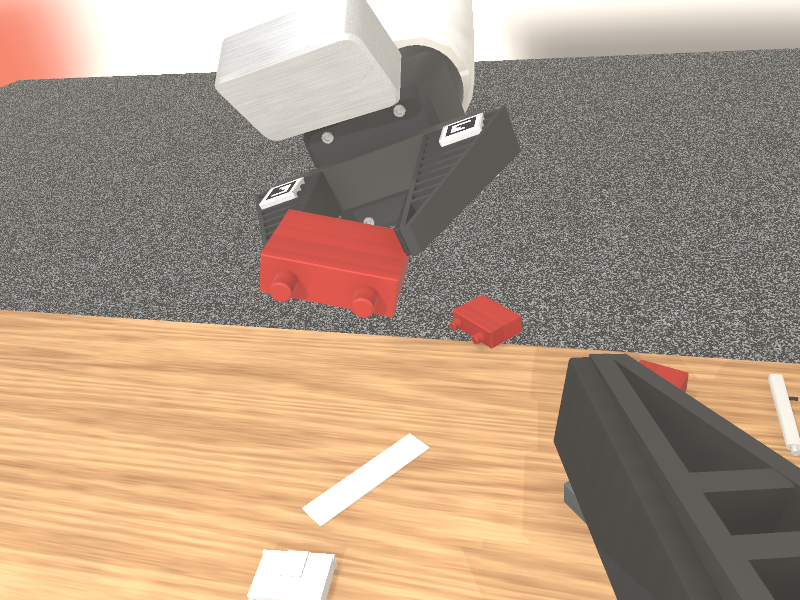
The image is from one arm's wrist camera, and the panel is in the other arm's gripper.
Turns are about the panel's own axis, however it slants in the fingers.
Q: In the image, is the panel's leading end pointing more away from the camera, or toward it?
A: toward
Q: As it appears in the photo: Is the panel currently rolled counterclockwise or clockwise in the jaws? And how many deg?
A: 30° clockwise
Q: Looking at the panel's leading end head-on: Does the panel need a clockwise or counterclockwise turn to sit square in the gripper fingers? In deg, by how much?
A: 30° counterclockwise
